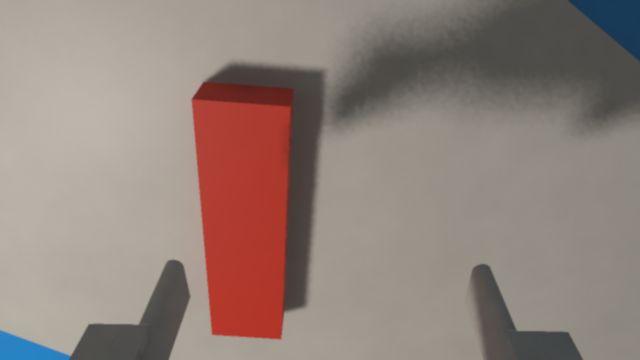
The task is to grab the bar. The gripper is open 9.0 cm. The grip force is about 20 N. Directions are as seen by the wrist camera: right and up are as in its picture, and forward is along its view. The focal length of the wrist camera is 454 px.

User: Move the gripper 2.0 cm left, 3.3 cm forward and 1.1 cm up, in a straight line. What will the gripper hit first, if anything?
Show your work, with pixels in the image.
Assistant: Path of the gripper's tip: [326, 282] to [274, 234]
Height above the table: 7.0 cm to 3.6 cm
Nothing is in the way.
Answer: Nothing
